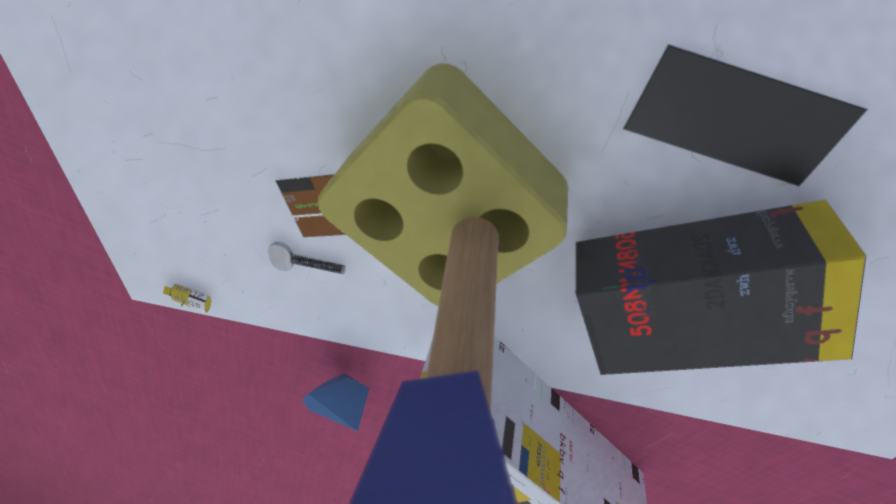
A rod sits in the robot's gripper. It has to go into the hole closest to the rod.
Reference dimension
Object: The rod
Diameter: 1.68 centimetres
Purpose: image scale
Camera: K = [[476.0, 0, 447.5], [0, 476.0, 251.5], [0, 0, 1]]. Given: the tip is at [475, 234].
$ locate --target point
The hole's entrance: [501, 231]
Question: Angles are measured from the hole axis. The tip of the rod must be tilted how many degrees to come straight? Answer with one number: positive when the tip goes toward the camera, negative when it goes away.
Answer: +2°

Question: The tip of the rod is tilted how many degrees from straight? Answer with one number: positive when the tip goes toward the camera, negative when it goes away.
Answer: -2°

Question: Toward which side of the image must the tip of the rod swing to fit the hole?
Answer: Right

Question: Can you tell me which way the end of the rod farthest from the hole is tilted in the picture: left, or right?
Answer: Right

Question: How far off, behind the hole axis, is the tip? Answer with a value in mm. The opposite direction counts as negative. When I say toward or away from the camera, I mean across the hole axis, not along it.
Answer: 2.7

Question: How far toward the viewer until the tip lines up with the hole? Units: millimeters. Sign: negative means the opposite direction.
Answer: 2.7
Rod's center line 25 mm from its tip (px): [469, 280]
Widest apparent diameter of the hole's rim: 55 px
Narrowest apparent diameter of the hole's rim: 43 px
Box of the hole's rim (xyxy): [475, 208, 529, 252]
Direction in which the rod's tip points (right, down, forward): [0.11, -0.62, 0.78]
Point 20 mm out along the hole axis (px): [494, 268]
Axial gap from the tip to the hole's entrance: 1.5 mm
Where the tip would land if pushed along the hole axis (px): [475, 231]
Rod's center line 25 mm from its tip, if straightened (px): [462, 281]
